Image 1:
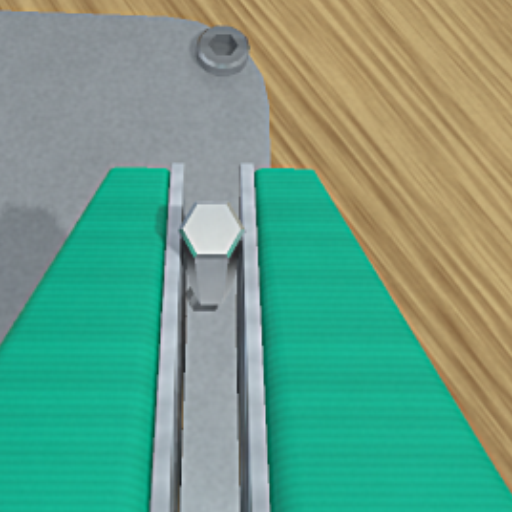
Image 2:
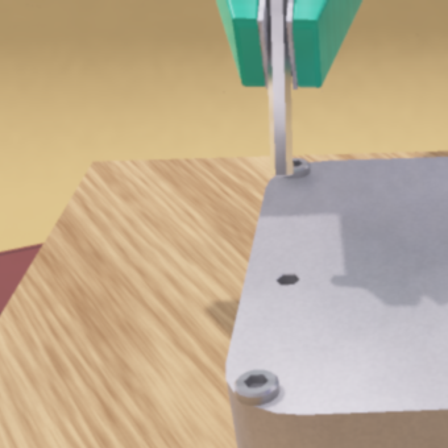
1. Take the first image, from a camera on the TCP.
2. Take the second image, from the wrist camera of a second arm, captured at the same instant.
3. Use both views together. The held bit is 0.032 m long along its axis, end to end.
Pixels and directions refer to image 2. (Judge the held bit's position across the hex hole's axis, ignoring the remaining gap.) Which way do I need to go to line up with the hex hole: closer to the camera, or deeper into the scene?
Closer to the camera.
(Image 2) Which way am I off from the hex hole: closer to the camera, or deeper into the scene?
Deeper into the scene.
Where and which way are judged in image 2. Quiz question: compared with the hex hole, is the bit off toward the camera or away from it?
Away from it
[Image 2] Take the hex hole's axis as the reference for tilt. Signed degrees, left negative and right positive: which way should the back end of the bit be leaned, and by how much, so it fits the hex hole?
-5°
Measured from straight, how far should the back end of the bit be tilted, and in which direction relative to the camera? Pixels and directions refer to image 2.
16°, toward the camera
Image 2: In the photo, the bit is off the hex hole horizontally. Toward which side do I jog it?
The left side
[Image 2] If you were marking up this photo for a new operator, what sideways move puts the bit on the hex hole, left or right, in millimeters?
Left, 0.8 mm
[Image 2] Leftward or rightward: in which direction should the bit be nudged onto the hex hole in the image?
Leftward
